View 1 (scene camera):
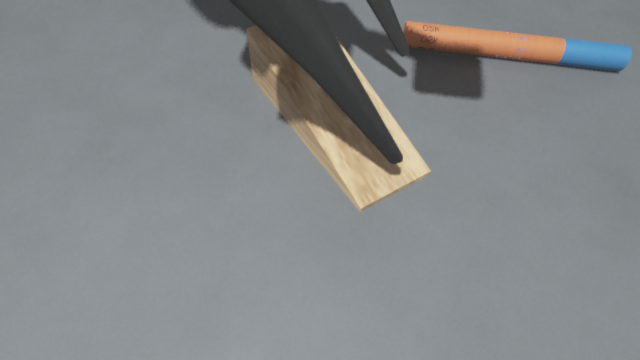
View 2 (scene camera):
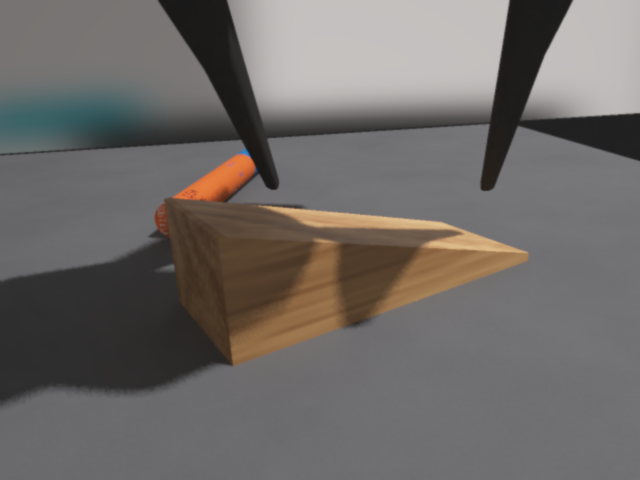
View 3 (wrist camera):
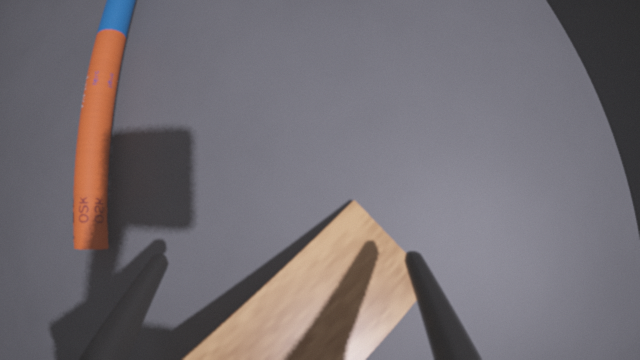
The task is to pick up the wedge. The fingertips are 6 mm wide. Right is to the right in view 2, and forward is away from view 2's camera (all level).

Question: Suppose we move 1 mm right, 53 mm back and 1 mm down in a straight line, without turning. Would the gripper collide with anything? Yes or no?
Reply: Yes
